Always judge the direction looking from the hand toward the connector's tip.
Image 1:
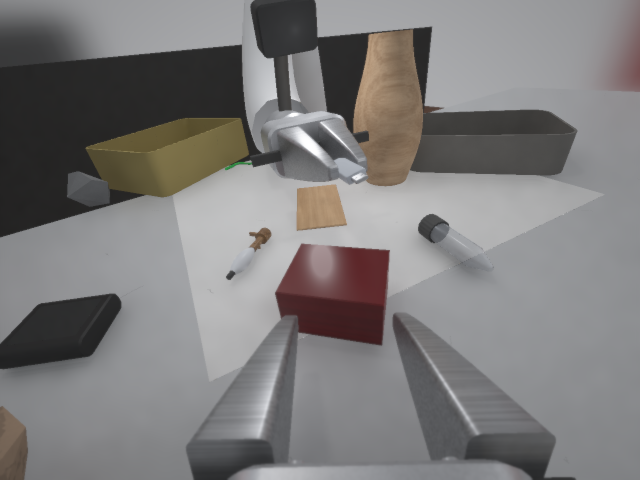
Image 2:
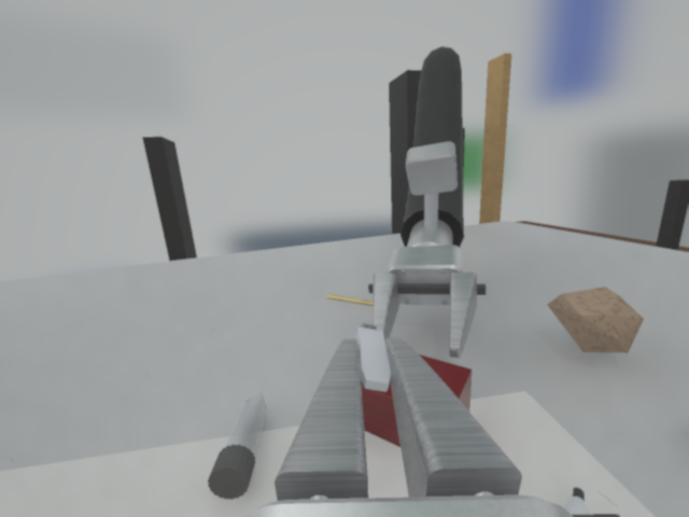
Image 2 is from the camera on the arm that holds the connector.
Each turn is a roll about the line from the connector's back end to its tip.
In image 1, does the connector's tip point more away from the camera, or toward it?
Toward
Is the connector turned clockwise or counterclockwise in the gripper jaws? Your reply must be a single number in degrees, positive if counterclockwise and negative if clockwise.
-14
